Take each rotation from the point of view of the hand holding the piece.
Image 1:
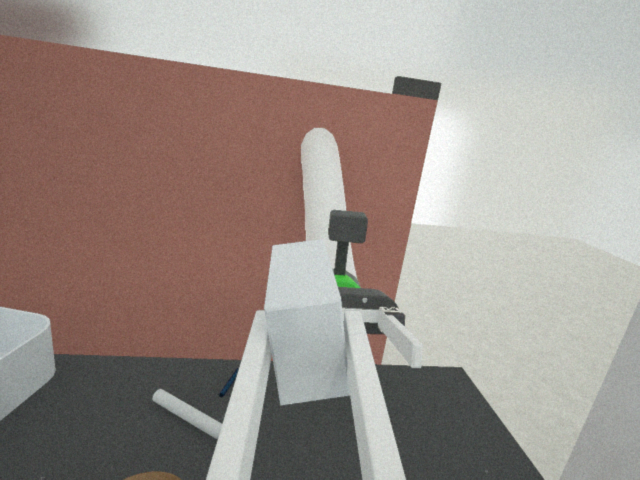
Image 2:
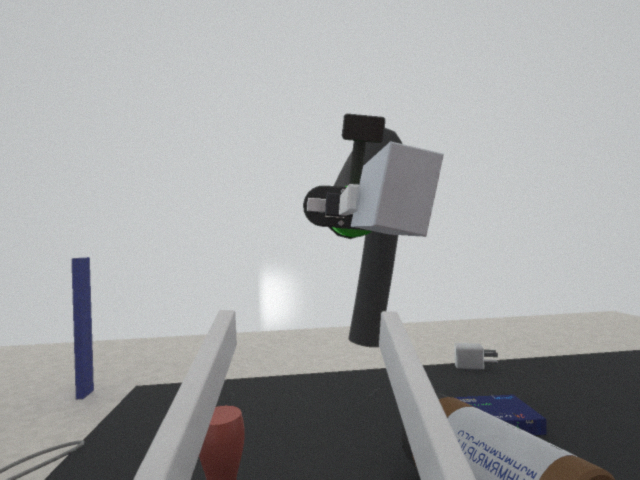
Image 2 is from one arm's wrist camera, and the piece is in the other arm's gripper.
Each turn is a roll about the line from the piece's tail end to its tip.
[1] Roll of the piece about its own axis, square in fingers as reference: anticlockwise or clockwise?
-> Anticlockwise
